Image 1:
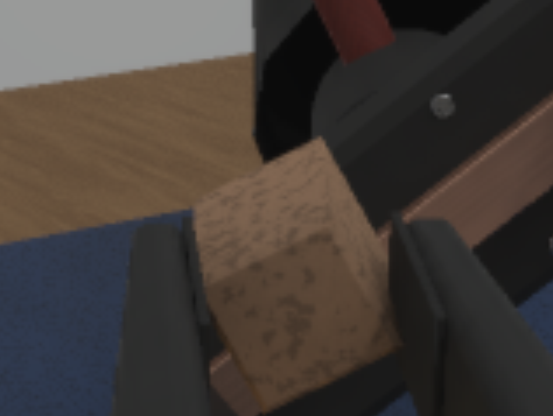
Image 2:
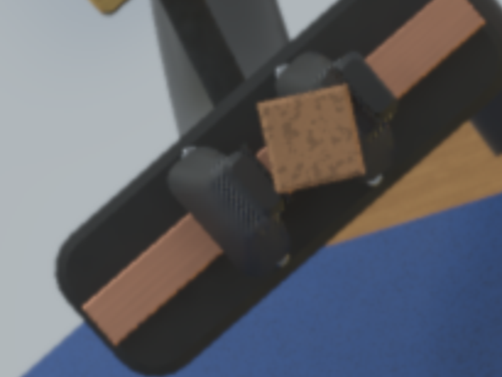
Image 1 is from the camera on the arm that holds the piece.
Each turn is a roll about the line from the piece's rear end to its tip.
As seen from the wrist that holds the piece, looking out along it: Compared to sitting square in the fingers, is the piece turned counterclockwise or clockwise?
counterclockwise

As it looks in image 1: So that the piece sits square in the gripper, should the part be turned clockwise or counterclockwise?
clockwise

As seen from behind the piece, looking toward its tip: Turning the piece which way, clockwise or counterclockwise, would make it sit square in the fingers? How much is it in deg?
29° clockwise

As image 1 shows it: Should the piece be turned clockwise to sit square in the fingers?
yes
